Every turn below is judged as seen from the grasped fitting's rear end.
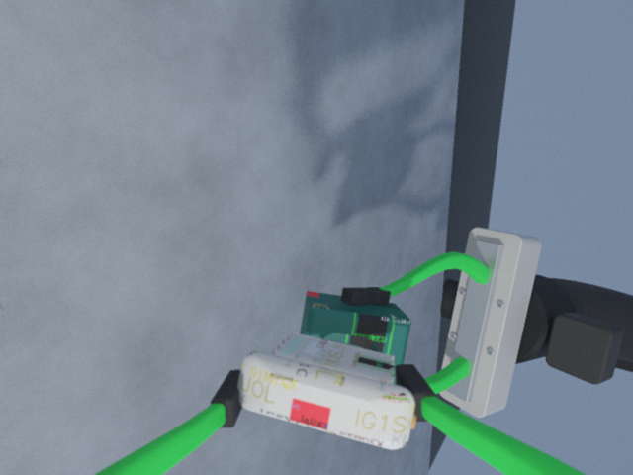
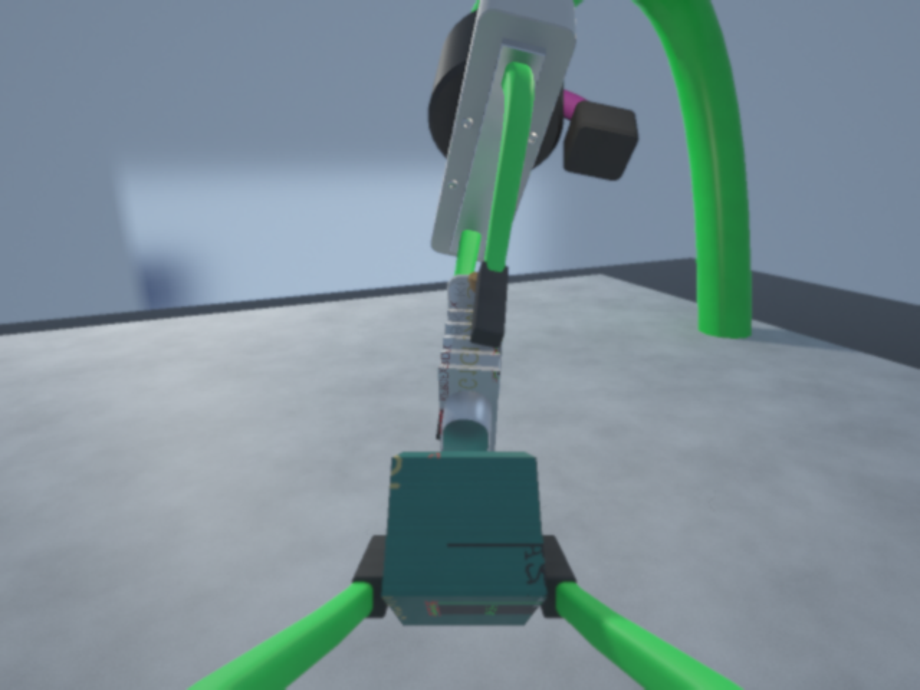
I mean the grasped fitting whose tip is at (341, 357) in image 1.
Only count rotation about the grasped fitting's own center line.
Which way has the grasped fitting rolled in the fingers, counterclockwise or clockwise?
Clockwise
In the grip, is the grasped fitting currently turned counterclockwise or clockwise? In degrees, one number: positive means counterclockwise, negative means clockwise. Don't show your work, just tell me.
-12
